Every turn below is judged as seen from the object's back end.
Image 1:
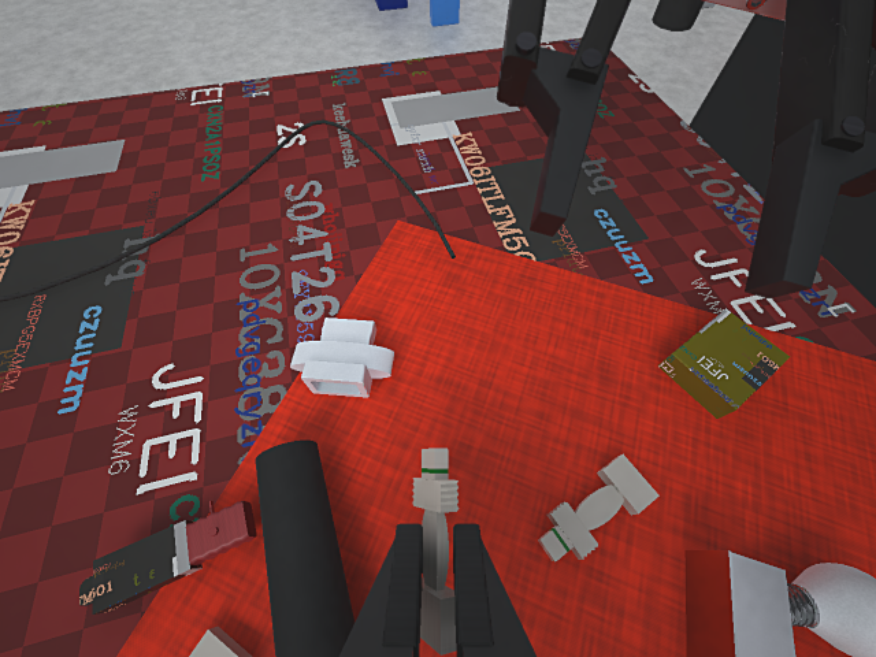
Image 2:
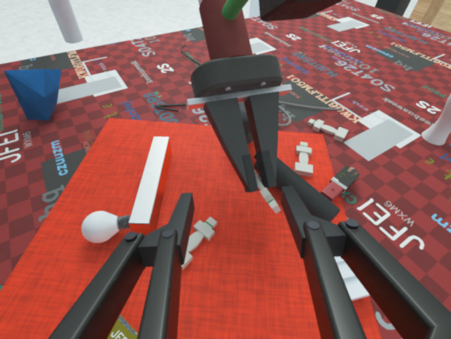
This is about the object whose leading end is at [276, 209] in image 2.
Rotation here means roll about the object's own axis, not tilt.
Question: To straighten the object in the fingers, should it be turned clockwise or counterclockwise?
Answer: Counterclockwise
